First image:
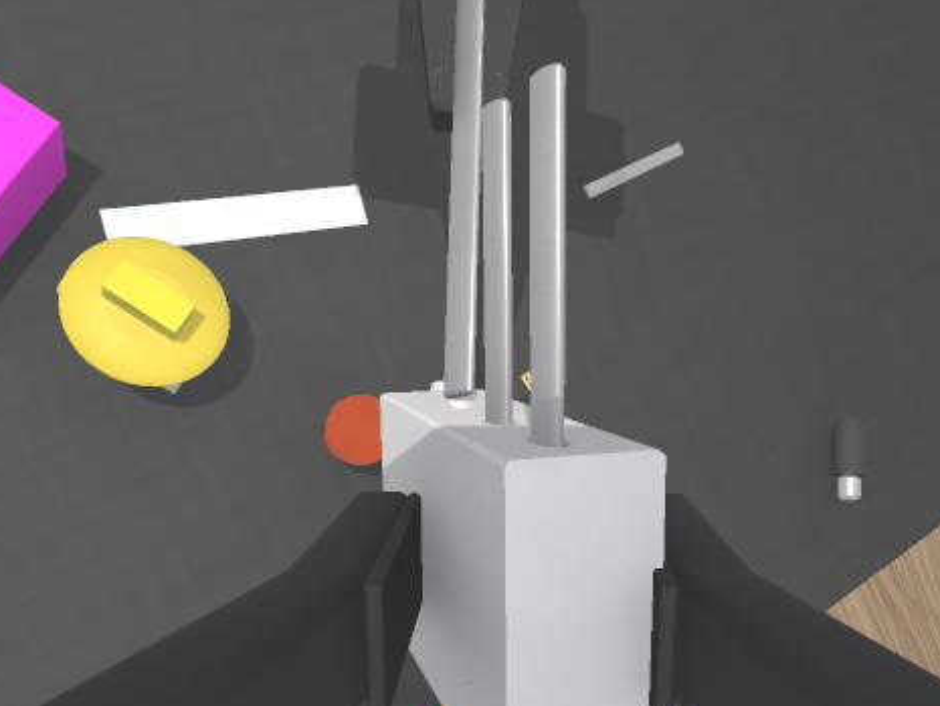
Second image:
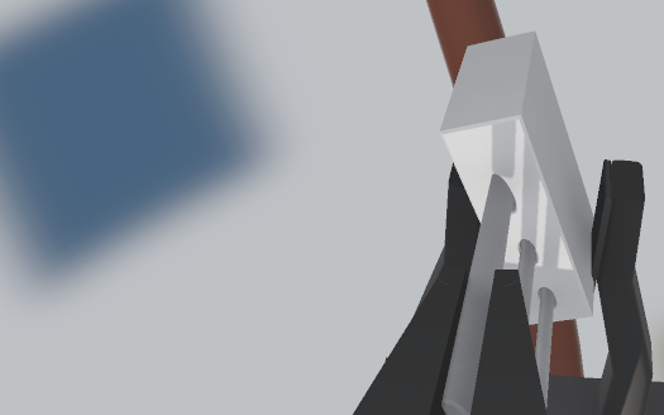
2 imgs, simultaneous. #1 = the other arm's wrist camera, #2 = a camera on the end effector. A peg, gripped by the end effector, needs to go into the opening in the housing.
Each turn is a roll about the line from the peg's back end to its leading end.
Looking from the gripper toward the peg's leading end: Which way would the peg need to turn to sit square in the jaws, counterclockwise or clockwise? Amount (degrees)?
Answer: clockwise, 31 degrees

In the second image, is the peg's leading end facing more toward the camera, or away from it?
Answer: away

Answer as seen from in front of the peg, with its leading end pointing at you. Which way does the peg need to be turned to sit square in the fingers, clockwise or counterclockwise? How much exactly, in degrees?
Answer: counterclockwise, 31 degrees

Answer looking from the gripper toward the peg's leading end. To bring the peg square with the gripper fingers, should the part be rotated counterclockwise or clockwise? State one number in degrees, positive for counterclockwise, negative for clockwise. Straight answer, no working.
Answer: -31

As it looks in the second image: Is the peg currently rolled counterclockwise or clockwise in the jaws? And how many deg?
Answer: counterclockwise, 31 degrees
